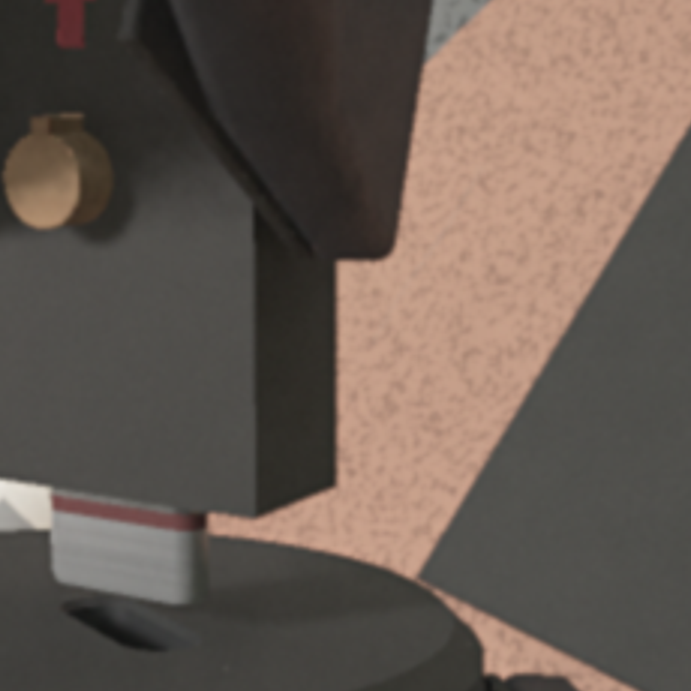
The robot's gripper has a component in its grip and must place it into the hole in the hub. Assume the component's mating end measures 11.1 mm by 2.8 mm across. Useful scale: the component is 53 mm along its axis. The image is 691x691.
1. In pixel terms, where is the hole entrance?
(128, 622)

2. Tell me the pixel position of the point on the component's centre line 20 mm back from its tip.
(123, 265)

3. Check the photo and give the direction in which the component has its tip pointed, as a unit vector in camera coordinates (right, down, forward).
[0.03, 0.99, 0.15]

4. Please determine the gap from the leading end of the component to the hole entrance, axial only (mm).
2.2

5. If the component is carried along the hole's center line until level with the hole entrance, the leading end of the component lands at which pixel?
(129, 622)

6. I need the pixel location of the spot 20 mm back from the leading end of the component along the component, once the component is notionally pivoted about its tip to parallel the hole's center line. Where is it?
(126, 263)

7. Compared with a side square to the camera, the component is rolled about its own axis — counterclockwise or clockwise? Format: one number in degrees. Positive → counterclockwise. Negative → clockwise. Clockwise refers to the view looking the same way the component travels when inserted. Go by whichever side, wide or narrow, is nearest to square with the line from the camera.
-35

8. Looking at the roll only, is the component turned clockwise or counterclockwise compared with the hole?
counterclockwise

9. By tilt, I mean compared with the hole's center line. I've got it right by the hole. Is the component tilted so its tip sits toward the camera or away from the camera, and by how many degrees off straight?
Tip away from the camera, 3°

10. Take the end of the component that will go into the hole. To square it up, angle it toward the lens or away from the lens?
Toward the lens

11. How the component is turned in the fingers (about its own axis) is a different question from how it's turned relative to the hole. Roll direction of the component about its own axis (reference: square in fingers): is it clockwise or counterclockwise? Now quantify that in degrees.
10° clockwise
